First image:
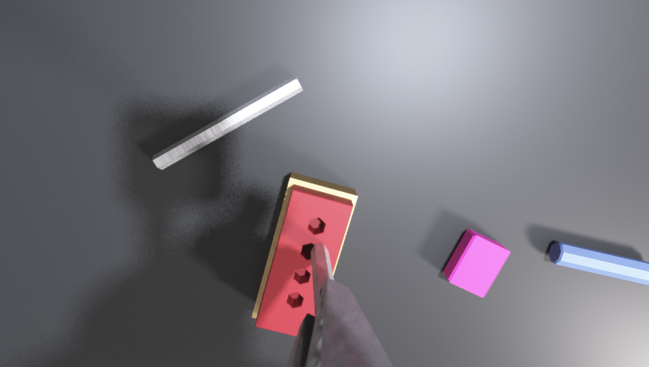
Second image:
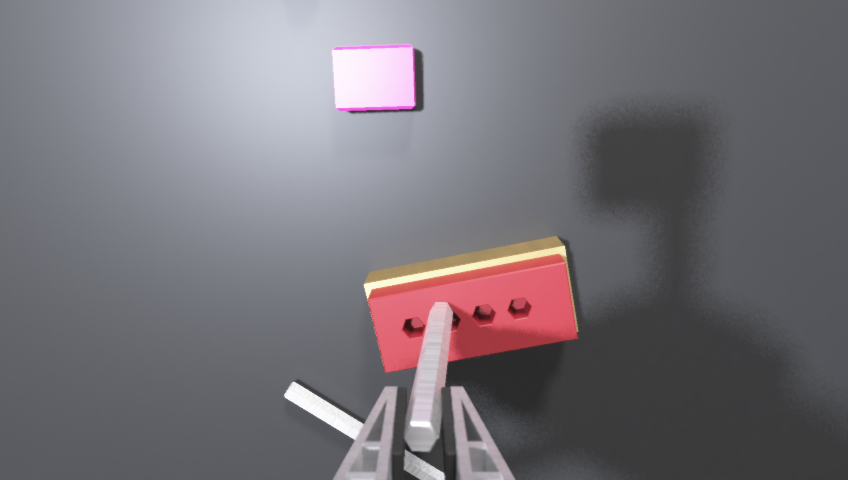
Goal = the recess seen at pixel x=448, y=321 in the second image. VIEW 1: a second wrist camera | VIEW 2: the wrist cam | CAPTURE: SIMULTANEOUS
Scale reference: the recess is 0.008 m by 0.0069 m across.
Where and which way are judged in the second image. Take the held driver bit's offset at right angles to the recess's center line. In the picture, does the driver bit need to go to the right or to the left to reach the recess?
It needs to go to the right.

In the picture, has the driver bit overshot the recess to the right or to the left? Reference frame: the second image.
It has overshot to the left.

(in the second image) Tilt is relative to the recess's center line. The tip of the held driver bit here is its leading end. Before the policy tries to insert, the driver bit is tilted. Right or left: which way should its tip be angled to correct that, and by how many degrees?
Left, 3 degrees

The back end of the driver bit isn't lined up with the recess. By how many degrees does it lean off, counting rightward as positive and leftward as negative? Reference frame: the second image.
-3°

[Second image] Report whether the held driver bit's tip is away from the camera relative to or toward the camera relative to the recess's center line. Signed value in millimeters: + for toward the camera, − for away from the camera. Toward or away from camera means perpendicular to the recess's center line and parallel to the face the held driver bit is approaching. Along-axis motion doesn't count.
4

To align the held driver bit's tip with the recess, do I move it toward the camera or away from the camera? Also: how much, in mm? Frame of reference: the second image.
Away, 4 mm

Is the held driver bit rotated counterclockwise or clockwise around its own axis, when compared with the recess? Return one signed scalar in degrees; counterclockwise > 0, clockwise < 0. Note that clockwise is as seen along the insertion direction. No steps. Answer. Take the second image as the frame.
-12

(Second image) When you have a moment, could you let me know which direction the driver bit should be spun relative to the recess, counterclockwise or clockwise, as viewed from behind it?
Counterclockwise
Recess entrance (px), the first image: (309, 251)
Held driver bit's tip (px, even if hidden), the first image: (319, 250)
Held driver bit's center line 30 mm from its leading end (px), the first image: (322, 276)
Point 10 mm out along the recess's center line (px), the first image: (308, 260)
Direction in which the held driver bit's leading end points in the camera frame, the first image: [-0.05, -0.16, 0.99]
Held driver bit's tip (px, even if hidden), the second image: (441, 311)
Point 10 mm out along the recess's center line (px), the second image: (448, 333)
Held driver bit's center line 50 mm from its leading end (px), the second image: (430, 378)
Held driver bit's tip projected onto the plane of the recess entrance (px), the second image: (441, 310)
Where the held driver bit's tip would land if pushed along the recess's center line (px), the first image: (319, 250)

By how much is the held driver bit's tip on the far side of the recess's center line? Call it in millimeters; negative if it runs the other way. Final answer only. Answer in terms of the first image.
0

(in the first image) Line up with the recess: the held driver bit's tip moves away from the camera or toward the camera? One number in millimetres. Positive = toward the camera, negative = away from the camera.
0
